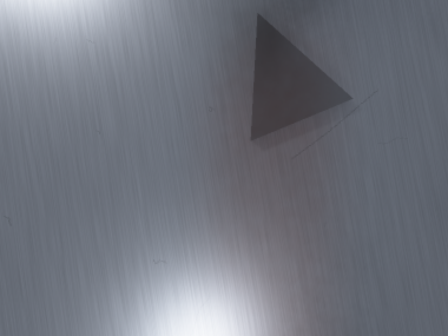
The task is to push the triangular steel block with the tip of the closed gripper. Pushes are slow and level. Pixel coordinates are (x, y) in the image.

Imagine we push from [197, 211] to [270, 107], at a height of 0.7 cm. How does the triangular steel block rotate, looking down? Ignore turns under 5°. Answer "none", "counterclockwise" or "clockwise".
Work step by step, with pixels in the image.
In the image, it goes mostly up.
The center of mass is at [286, 84].
The push's line passes through the center of mass.
Pushing up, through the center of mass, slides it with almost no turn.
Answer: none
